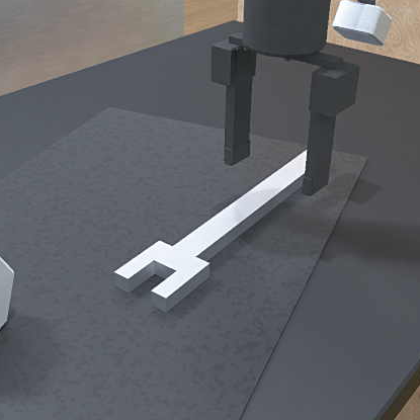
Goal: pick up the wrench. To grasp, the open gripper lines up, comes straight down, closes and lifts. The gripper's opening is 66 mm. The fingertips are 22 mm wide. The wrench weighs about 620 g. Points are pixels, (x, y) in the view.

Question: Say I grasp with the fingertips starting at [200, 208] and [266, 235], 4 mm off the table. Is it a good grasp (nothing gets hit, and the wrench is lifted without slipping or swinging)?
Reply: Yes
